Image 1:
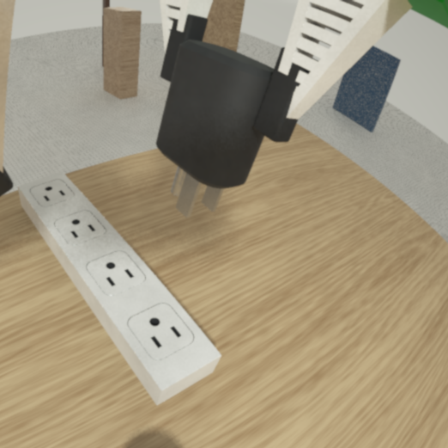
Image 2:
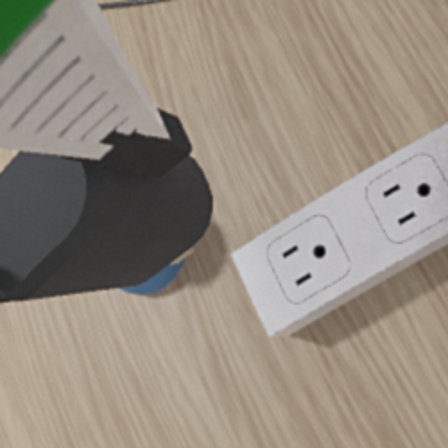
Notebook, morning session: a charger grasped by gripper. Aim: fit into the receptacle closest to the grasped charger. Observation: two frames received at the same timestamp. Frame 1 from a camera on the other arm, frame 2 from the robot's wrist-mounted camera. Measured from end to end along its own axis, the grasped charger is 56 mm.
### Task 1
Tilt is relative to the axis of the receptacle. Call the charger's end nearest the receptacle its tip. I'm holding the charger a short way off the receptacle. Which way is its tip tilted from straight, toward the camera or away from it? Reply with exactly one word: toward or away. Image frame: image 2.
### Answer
away
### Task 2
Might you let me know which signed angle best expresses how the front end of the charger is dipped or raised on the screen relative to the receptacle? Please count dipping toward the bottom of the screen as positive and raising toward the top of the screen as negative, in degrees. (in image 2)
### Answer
-6.6°
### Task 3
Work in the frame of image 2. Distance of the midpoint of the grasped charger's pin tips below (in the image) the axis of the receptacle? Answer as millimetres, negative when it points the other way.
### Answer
0
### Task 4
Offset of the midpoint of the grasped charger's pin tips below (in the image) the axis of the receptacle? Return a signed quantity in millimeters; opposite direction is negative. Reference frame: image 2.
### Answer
0
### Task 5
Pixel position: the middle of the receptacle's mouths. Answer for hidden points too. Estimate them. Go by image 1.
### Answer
(160, 329)
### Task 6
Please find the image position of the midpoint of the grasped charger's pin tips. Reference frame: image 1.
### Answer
(186, 202)
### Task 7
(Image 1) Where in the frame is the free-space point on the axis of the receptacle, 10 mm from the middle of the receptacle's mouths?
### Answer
(163, 319)
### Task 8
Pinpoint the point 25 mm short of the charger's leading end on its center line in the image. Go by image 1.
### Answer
(206, 141)
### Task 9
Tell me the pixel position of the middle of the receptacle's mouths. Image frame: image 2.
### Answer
(307, 259)
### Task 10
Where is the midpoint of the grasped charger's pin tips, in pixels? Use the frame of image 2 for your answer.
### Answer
(189, 222)
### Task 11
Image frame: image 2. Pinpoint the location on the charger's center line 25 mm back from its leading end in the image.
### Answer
(130, 217)
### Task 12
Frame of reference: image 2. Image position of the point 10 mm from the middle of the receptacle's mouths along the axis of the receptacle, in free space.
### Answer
(297, 256)
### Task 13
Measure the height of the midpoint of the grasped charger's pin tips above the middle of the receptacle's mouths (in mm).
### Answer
84
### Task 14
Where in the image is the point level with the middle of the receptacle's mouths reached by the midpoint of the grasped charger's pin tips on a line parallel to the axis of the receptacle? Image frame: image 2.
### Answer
(307, 259)
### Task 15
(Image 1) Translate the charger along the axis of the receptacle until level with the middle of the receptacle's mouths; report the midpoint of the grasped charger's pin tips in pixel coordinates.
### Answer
(160, 329)
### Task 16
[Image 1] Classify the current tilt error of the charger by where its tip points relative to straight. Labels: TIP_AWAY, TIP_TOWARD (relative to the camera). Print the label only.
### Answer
TIP_TOWARD
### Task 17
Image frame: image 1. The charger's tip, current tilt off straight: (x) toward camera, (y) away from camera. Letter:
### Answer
x
